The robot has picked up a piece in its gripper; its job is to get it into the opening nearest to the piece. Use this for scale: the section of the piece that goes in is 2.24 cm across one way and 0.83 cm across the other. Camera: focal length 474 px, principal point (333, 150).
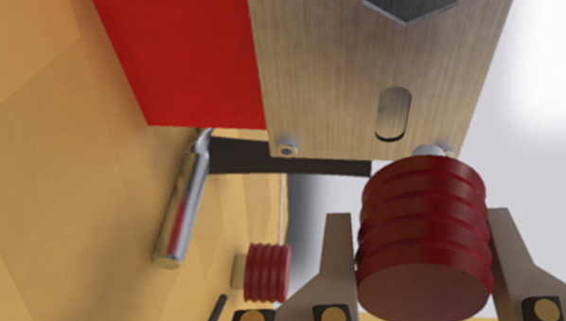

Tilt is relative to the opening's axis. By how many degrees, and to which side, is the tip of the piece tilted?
5° to the right
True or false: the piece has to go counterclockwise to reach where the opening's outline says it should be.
True.
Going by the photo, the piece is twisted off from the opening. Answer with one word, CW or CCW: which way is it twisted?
CW
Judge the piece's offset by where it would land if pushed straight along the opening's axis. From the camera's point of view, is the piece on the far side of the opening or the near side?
The far side
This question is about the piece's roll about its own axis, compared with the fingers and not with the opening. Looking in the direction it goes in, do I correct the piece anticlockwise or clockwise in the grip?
anticlockwise
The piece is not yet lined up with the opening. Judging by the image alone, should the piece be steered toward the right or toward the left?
Toward the left
